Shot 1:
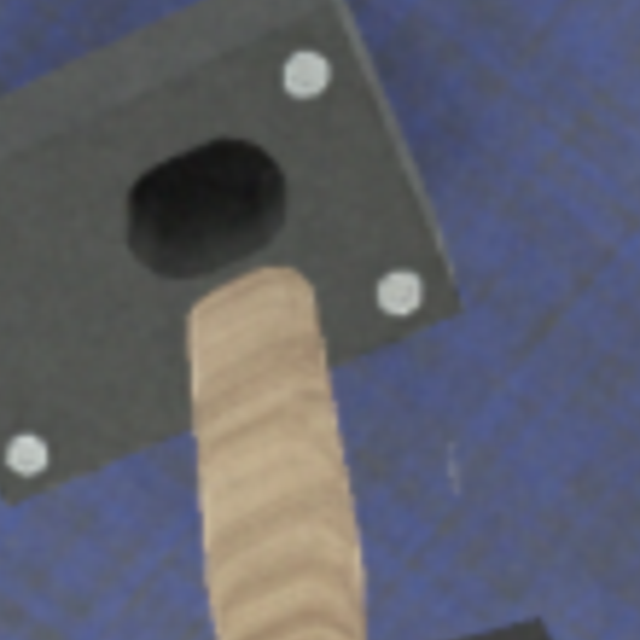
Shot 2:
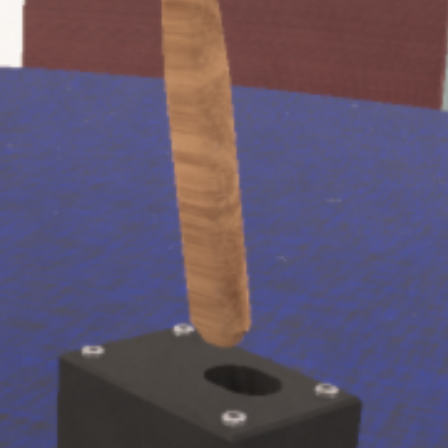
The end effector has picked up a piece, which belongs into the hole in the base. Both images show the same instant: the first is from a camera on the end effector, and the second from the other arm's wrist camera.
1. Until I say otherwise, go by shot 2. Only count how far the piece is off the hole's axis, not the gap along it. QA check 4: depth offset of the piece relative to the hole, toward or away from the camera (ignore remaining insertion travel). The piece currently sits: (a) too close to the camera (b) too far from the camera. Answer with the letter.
a
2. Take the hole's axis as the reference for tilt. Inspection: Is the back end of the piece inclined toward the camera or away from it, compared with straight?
The back end is inclined 6° toward the camera.
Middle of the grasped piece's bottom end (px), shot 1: (248, 298)
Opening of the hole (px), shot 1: (204, 210)
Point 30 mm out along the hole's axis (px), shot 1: (199, 284)
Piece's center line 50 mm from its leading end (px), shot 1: (280, 547)
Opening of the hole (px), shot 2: (243, 379)
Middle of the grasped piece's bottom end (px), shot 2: (222, 339)
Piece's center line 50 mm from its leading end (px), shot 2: (199, 101)
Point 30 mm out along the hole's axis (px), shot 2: (252, 242)
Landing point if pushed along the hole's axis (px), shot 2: (219, 390)
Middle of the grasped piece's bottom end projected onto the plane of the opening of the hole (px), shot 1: (248, 270)
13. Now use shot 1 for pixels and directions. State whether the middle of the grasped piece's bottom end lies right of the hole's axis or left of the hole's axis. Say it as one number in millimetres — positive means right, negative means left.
5.1
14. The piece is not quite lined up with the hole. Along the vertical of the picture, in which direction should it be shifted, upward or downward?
Upward
